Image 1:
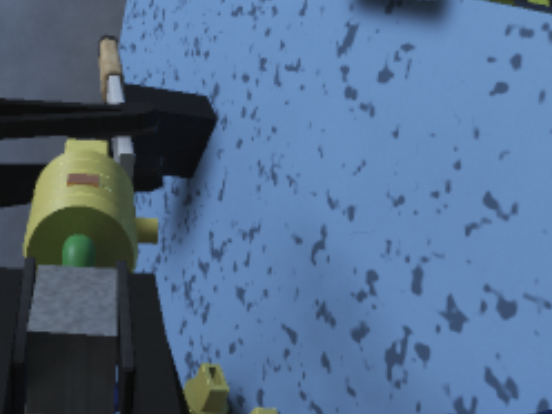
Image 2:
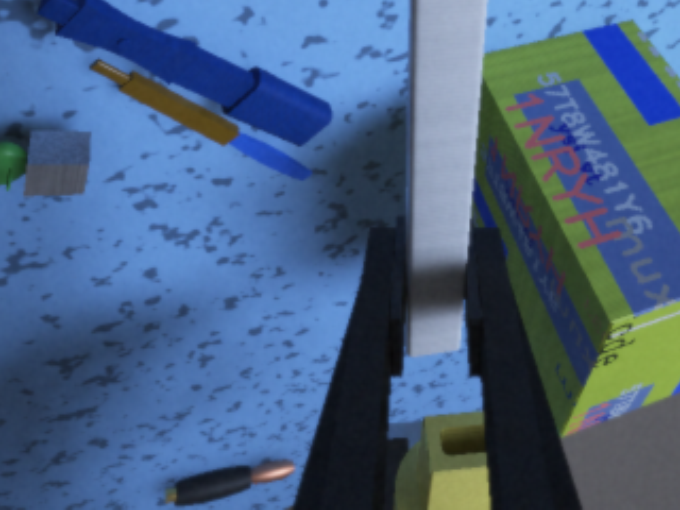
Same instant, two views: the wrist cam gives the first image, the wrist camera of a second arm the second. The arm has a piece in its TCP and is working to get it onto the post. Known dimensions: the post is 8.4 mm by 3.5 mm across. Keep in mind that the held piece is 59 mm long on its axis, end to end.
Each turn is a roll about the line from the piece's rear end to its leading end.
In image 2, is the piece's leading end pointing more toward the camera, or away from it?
Toward

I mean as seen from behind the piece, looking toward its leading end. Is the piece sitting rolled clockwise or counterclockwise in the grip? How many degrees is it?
0°
